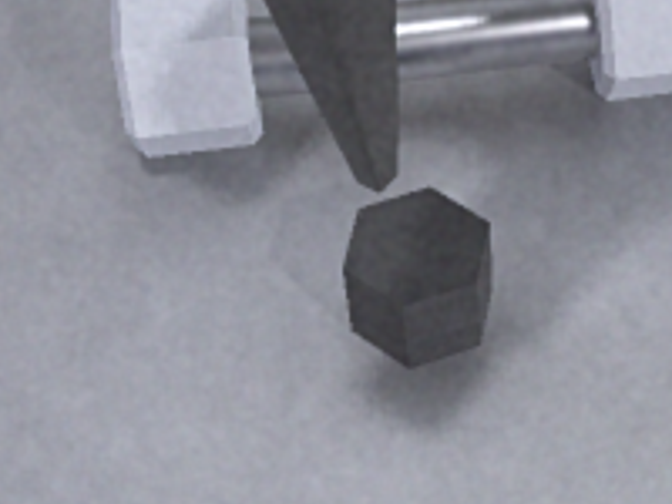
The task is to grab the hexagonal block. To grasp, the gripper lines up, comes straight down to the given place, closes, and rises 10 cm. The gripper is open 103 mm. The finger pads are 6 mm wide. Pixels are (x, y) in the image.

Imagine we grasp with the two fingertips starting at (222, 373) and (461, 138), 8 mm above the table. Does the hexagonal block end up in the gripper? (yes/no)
no
